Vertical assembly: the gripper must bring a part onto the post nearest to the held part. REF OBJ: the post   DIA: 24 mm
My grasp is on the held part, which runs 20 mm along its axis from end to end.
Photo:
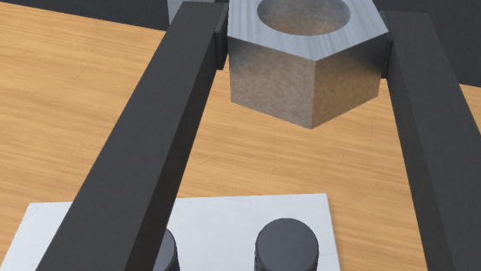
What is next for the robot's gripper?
Tilt the part's back end 2.4 deg right, pivoting on its lower end. Move the part 1.5 mm right and 4.1 mm towards the camera. Then push it straight on.
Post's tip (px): (287, 245)
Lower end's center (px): (300, 74)
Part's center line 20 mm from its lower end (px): (303, 12)
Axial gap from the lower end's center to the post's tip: 76.1 mm
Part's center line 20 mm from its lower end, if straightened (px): (306, 13)
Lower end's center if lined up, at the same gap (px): (305, 83)
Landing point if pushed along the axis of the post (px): (284, 234)
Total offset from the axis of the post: 4.4 mm
